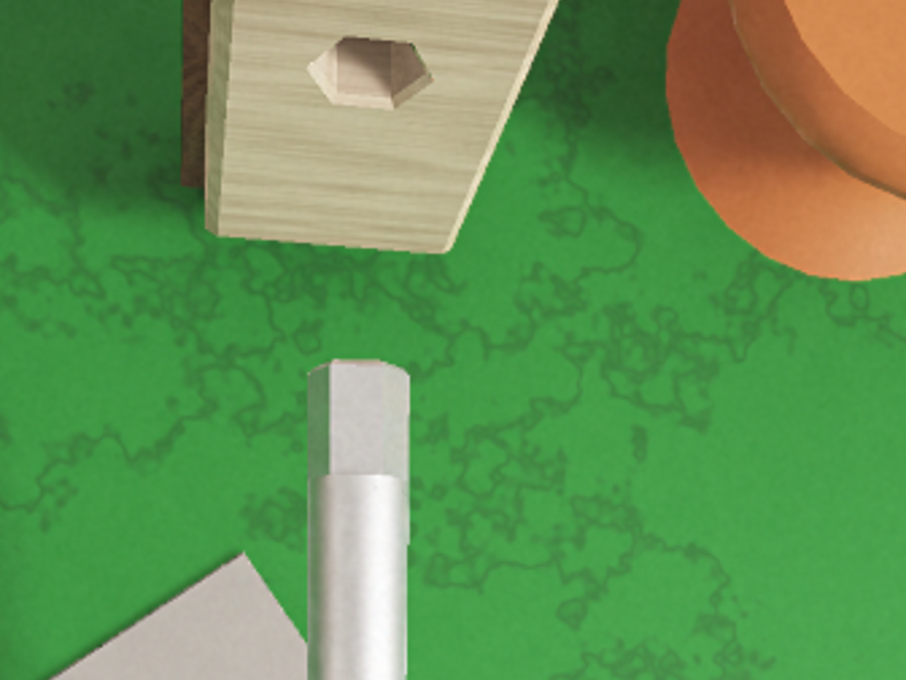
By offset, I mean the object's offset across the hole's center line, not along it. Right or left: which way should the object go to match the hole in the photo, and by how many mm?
Right, 1.1 mm
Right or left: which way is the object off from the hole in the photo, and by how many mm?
Left, 1.1 mm
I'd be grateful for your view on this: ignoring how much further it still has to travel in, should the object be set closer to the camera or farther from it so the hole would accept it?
closer
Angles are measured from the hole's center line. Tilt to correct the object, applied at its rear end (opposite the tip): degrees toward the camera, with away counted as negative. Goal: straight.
9°
